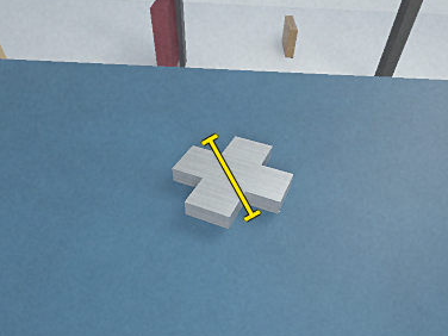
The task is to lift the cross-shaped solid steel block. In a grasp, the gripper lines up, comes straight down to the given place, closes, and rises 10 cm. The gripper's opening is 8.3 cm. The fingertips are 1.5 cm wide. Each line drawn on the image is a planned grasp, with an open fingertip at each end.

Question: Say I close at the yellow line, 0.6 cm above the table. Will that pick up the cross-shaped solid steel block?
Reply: Yes
